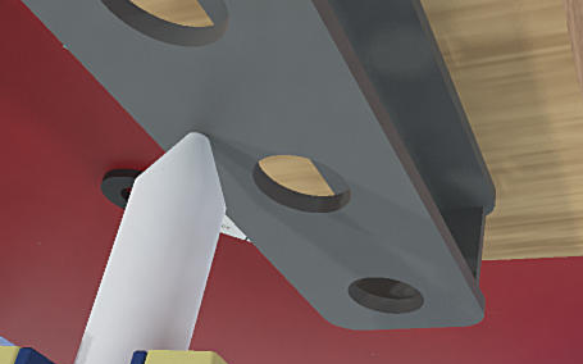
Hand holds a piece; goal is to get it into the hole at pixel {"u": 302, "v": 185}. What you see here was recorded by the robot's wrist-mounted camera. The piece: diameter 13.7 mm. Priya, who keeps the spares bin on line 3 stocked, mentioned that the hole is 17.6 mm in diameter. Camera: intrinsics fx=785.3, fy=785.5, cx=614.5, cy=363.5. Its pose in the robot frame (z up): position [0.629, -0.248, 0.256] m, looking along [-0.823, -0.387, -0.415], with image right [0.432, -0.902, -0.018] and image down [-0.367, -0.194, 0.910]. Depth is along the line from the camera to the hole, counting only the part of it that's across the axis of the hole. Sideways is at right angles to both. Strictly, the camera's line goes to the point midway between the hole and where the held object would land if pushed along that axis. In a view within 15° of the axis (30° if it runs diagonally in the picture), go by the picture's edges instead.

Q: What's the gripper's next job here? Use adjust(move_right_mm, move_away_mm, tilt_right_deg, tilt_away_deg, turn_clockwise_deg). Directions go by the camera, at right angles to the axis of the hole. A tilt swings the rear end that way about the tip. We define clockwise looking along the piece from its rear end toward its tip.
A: adjust(18.1, 5.7, 0, 0, 0)
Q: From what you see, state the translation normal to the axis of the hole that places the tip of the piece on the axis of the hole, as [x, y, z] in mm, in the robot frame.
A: [-7.2, -17.5, 0.0]
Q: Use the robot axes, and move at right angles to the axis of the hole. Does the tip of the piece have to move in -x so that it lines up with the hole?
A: Yes
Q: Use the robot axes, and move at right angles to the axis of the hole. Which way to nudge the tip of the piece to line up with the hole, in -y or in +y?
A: -y
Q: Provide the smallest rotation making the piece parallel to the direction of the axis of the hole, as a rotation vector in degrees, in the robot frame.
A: [0, 0, 0]
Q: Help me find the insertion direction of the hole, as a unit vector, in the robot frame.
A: [0.00, 0.00, -1.00]
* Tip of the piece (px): (198,139)
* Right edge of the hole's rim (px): (349,200)
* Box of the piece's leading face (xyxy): [187, 132, 209, 145]
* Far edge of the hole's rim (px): (294,209)
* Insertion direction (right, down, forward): [0.02, -0.91, 0.42]
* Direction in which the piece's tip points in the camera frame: [0.02, -0.91, 0.42]
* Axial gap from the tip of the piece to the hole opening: 1.1 mm
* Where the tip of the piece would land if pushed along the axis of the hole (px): (200,133)
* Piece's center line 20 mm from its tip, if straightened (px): (169,236)
